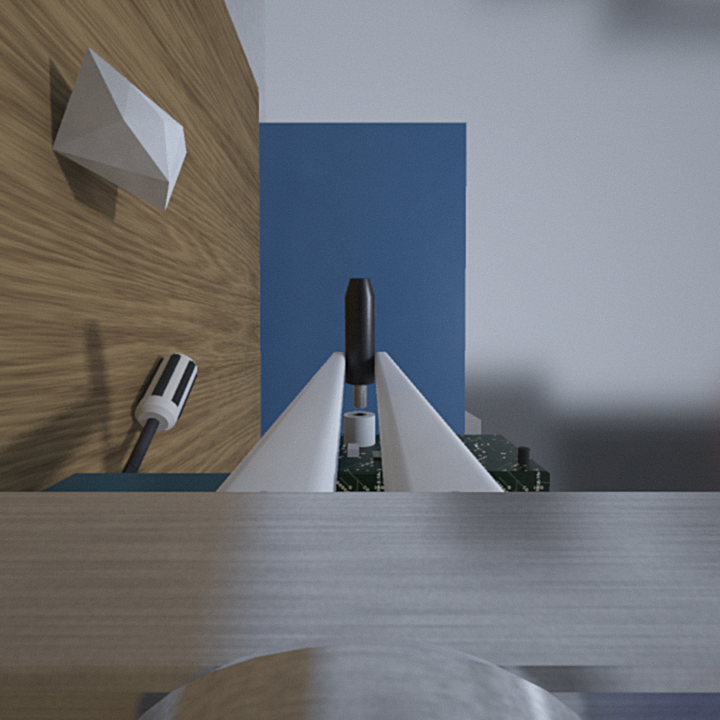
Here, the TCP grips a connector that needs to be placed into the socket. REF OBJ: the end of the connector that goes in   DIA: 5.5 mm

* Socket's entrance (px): [359, 414]
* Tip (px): [360, 407]
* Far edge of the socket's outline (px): [359, 413]
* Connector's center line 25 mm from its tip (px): [359, 347]
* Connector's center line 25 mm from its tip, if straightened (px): [360, 346]
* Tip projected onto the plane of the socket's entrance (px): [360, 416]
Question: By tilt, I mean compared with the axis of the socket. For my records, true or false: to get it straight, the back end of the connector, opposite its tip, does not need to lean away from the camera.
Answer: False
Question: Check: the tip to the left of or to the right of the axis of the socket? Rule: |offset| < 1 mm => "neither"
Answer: neither
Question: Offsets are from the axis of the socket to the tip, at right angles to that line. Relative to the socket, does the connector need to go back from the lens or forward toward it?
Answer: Back from the lens, 3.2 mm.
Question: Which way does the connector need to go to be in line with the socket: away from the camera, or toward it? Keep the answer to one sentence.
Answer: It needs to go away from the camera.
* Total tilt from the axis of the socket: 7°
